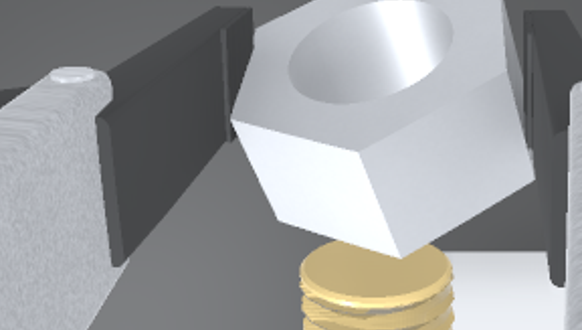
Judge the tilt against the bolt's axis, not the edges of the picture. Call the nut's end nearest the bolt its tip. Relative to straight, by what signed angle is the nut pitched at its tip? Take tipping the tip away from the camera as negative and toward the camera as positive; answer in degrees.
-21°
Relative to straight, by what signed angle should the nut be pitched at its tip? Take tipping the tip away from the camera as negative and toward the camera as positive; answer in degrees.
+21°
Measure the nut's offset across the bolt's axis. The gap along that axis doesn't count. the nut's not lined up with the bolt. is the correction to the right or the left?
to the left
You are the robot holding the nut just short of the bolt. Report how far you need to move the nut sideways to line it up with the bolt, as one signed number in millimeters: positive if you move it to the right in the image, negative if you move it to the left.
-5.2 mm
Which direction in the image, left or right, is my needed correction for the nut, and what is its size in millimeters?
Left, 5.2 mm
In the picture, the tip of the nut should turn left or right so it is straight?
left
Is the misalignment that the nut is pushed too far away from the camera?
Yes
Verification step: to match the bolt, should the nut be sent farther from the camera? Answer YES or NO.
NO
